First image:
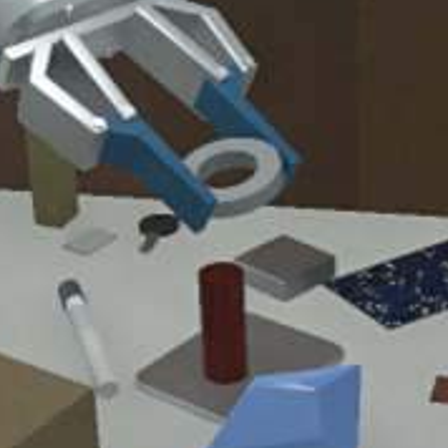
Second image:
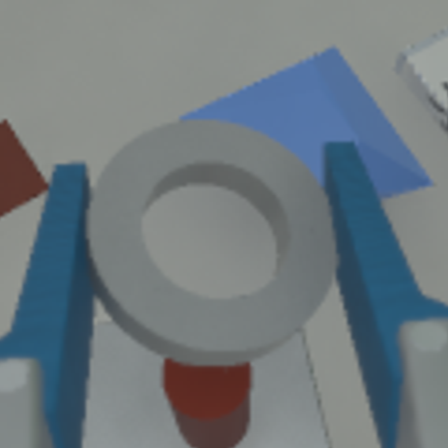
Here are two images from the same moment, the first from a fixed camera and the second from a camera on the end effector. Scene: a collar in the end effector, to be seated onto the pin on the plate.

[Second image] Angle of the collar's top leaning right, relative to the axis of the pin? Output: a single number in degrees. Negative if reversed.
14
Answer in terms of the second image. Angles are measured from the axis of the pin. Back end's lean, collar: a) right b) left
a
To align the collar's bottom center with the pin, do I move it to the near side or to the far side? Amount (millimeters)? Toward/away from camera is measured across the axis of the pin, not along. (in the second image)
10.8 mm to the near side
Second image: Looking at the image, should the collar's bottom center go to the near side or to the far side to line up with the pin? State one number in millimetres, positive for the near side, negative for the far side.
10.8
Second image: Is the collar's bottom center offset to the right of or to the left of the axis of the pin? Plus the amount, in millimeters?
3.2 mm right
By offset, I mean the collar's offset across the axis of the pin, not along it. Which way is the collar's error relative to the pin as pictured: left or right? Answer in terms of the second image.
Right
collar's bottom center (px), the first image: [231, 185]
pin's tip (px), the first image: [220, 272]
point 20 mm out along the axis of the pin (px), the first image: [218, 228]
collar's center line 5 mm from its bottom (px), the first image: [228, 175]
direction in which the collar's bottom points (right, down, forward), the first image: [0.26, 0.77, 0.59]
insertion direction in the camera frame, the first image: [0.10, 0.89, 0.45]
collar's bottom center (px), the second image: [207, 248]
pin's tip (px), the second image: [206, 374]
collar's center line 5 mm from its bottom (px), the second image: [213, 235]
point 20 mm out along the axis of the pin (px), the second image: [202, 349]
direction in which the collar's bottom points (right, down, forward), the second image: [-0.25, 0.47, 0.85]
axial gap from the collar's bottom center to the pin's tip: 43.4 mm
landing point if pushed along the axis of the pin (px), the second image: [215, 322]
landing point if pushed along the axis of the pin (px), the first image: [235, 283]
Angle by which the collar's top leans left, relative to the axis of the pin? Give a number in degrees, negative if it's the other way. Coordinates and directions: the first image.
9
